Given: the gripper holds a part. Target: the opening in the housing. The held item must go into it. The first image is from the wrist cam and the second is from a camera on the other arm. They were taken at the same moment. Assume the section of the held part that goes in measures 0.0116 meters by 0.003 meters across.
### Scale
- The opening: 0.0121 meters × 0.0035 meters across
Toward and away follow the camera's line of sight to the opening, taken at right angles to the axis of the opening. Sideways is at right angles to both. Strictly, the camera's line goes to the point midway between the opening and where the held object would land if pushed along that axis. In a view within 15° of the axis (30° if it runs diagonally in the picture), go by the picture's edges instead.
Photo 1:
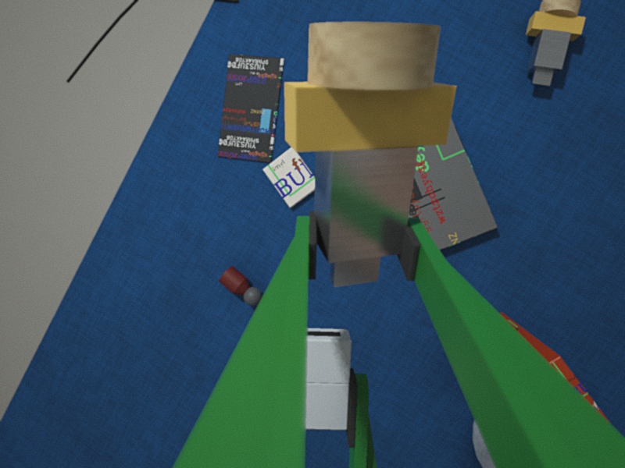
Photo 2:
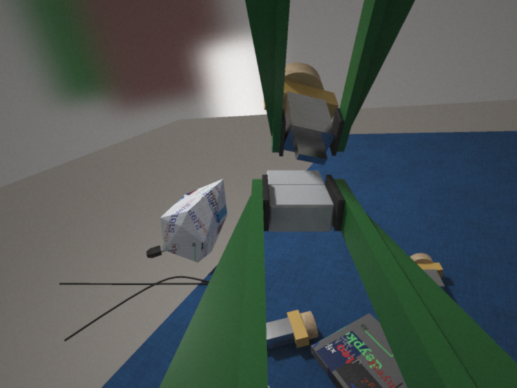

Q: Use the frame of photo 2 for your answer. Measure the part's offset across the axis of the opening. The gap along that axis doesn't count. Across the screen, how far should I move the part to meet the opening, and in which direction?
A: 8.8 mm to the left
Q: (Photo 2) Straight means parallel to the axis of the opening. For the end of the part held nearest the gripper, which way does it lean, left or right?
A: right
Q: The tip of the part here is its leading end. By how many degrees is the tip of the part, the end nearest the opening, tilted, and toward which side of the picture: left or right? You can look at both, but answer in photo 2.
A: 6° to the left
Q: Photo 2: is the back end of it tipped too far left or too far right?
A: right
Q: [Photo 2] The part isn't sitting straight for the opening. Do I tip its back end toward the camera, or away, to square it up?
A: Away
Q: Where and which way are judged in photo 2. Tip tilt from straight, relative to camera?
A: 20° away from the camera.
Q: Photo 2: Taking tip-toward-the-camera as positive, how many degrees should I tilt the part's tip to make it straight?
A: 20 degrees
